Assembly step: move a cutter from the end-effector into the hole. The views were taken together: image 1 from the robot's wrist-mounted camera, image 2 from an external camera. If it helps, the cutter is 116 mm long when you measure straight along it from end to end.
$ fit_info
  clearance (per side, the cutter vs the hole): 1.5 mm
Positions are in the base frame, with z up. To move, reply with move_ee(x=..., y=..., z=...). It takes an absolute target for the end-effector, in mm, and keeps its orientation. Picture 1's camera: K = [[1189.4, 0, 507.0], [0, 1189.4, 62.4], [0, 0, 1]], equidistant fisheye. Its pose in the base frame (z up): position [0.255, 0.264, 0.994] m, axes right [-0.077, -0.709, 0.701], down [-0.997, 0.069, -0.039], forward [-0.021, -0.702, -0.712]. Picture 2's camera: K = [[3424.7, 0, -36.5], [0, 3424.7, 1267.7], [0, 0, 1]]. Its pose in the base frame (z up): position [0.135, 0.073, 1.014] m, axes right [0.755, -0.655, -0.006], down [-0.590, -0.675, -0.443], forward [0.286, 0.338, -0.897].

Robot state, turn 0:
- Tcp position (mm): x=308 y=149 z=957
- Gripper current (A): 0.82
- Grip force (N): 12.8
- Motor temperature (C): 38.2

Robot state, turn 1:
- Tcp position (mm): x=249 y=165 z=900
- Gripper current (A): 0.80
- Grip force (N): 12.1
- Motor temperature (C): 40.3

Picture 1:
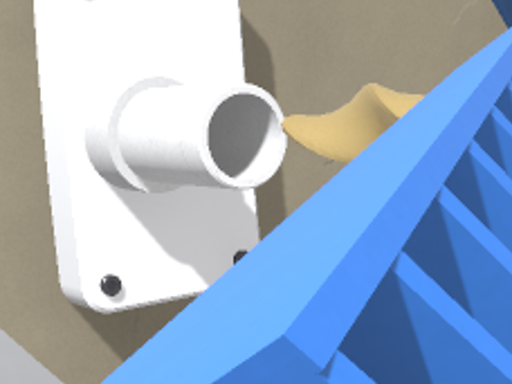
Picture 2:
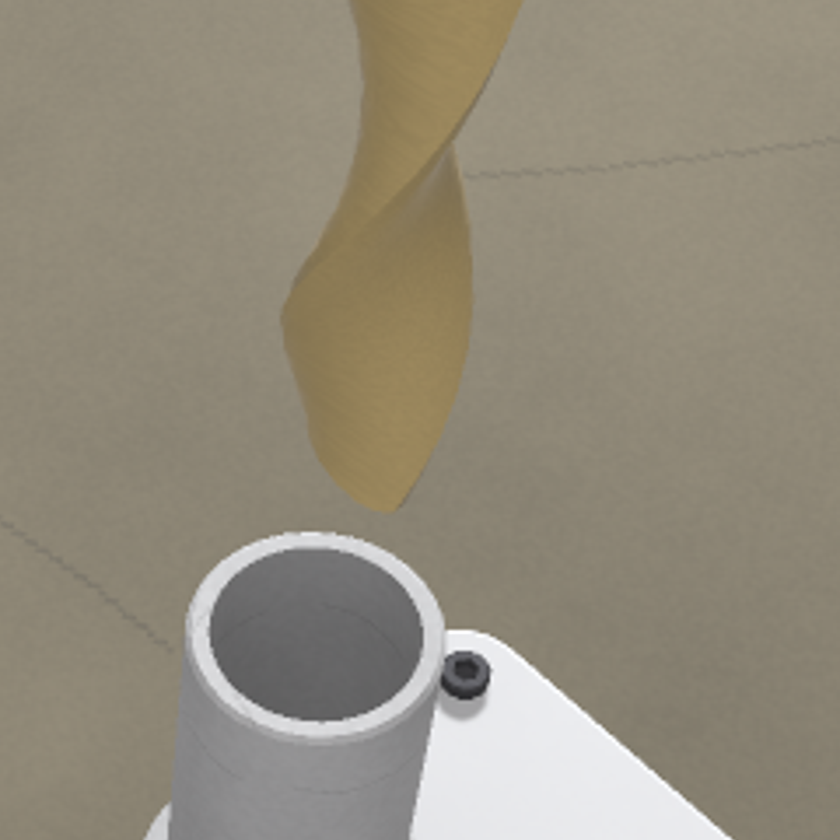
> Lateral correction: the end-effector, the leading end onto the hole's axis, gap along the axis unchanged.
move_ee(x=248, y=166, z=900)

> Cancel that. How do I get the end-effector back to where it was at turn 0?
move_ee(x=308, y=149, z=957)

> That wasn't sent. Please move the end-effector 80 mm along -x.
move_ee(x=169, y=165, z=900)

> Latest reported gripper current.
0.80 A
